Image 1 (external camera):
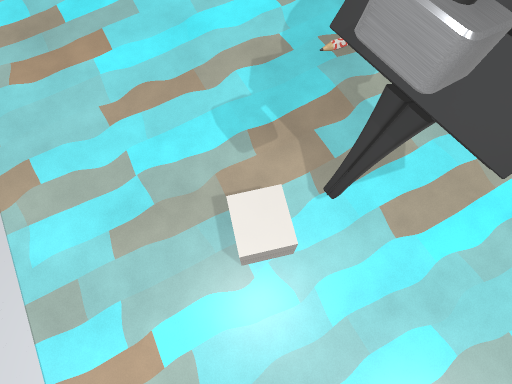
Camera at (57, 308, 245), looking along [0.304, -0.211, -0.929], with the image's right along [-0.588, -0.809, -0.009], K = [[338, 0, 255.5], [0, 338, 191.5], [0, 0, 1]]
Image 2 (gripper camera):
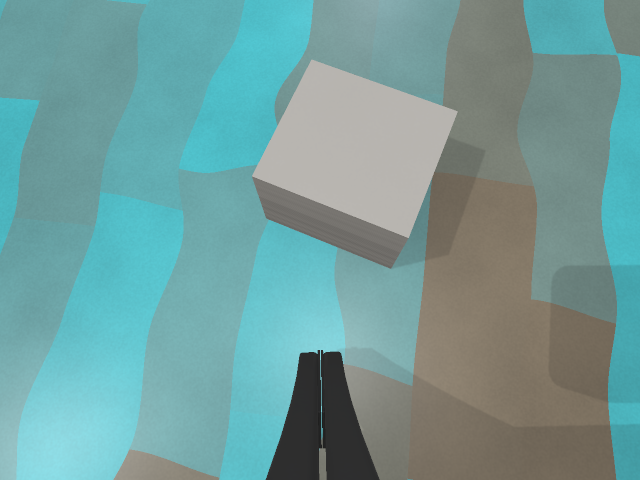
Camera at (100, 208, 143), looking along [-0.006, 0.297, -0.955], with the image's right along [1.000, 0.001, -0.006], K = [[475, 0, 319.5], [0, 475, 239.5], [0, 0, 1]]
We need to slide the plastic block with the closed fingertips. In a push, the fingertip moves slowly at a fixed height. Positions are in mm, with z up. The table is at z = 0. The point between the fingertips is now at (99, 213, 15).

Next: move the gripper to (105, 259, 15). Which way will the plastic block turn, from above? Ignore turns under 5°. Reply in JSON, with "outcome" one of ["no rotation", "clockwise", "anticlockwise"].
{"outcome": "no rotation"}
